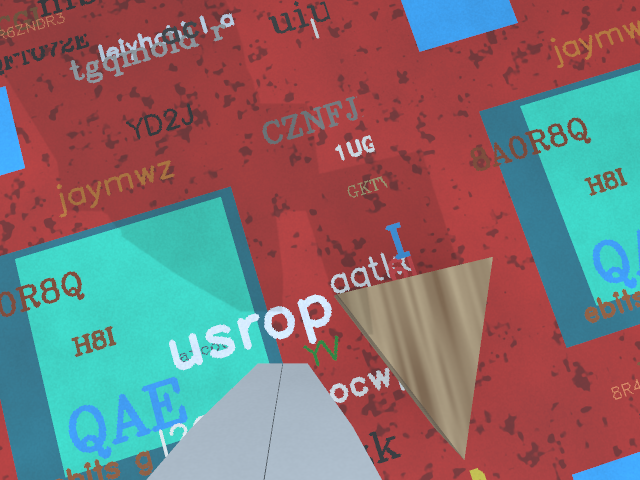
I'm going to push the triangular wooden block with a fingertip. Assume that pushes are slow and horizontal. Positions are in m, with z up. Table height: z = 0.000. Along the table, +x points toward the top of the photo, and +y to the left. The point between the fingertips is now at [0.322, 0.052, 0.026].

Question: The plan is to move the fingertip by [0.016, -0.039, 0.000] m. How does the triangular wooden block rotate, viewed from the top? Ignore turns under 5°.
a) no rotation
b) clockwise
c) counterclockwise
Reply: b

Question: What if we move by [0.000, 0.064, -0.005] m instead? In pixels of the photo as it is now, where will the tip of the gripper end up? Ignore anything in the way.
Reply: [69, 382]

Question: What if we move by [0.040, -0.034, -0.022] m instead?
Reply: [387, 254]

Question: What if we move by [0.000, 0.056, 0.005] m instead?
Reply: [83, 387]
